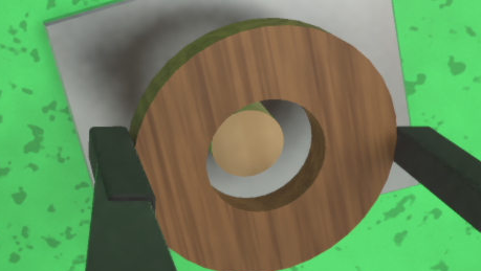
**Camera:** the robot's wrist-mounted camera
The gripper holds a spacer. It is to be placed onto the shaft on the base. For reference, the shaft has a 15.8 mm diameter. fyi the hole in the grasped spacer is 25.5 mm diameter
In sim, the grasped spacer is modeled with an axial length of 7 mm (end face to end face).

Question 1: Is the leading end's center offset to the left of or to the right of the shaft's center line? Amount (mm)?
Right, 0.6 mm

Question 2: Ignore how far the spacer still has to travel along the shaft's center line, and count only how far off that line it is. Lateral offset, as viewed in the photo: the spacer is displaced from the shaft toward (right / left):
Right

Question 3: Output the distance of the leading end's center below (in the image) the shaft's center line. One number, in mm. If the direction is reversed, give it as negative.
-1.0

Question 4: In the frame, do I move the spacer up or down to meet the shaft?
down

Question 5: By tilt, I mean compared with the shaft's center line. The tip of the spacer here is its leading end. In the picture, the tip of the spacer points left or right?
left

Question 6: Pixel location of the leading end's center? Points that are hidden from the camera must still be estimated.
(254, 144)

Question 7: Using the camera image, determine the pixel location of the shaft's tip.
(247, 144)

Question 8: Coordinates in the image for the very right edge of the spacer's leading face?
(378, 139)

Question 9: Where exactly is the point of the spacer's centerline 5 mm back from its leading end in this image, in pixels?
(263, 153)

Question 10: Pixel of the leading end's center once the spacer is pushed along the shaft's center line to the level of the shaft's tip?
(250, 139)

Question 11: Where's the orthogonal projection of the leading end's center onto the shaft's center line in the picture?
(250, 148)
